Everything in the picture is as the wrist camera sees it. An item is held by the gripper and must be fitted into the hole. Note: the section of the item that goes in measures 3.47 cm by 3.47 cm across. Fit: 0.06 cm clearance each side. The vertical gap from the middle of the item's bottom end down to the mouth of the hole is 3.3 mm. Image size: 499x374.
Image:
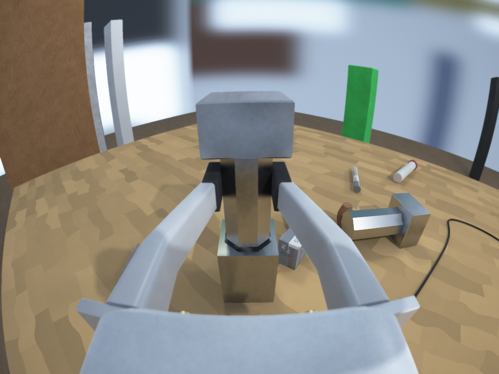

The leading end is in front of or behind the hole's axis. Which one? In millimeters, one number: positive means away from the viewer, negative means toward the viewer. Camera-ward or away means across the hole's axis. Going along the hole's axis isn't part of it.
0.5
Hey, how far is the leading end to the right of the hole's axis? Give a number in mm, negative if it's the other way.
0.1
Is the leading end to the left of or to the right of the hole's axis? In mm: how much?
0.1 mm right
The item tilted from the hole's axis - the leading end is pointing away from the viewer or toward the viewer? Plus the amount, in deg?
0 degrees
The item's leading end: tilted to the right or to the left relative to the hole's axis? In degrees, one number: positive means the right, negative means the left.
0
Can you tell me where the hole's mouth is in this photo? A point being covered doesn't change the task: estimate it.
(247, 235)
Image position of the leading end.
(247, 232)
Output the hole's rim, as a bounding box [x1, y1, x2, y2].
[225, 222, 269, 250]
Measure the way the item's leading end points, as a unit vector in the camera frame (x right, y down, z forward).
[0.01, 0.88, 0.48]
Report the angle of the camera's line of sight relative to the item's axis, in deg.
50
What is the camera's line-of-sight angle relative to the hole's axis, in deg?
49
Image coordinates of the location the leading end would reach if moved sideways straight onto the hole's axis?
(247, 232)
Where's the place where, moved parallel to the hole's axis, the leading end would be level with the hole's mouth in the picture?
(248, 235)
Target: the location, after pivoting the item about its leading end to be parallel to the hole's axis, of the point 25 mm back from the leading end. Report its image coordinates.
(247, 207)
